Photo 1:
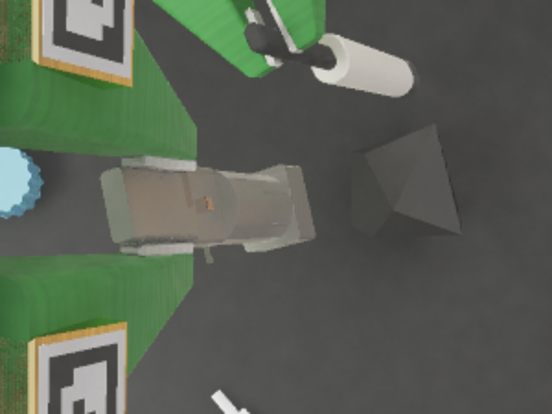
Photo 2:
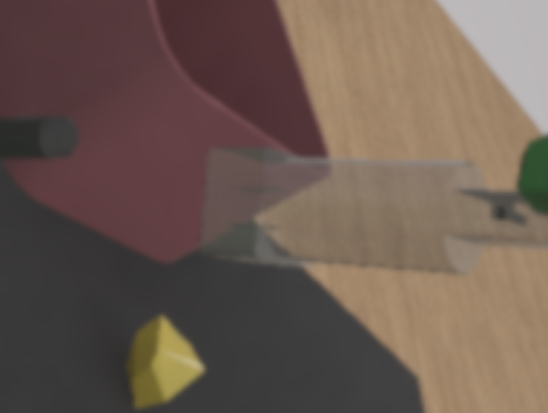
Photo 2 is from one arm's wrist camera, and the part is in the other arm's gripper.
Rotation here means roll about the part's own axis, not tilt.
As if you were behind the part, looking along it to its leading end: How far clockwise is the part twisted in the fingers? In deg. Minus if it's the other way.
-15.7
